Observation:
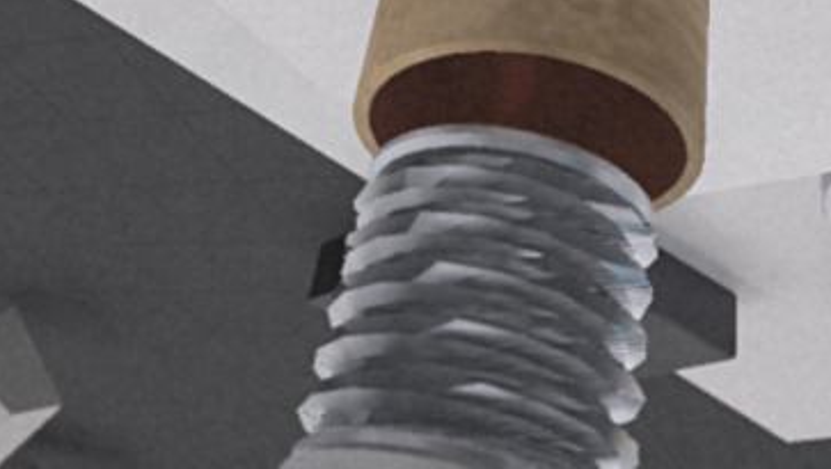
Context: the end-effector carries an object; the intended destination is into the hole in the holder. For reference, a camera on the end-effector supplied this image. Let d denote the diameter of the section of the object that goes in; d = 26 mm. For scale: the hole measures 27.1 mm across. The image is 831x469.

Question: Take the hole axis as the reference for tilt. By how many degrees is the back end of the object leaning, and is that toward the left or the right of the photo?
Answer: 2°, toward the left.
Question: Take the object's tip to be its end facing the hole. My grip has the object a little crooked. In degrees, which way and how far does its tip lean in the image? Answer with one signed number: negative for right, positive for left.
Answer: -2°
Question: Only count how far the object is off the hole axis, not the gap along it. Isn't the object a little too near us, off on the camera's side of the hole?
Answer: No
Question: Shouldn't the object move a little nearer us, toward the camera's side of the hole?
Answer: Yes
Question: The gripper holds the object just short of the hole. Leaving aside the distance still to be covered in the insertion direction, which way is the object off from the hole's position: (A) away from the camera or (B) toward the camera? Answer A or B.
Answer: A
